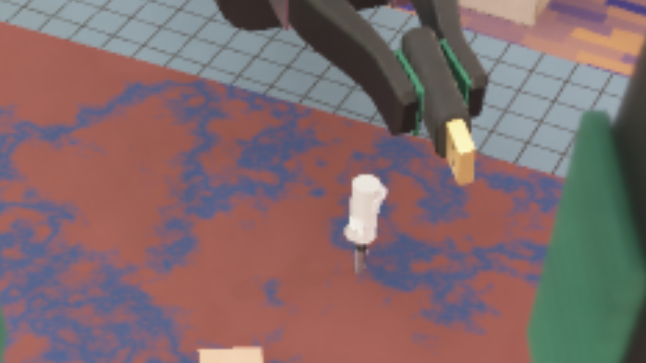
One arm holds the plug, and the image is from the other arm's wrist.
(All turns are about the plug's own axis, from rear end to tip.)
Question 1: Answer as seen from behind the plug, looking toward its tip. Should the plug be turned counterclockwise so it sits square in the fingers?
Yes
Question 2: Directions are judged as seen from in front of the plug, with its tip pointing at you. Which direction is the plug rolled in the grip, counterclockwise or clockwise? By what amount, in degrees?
9 deg counterclockwise
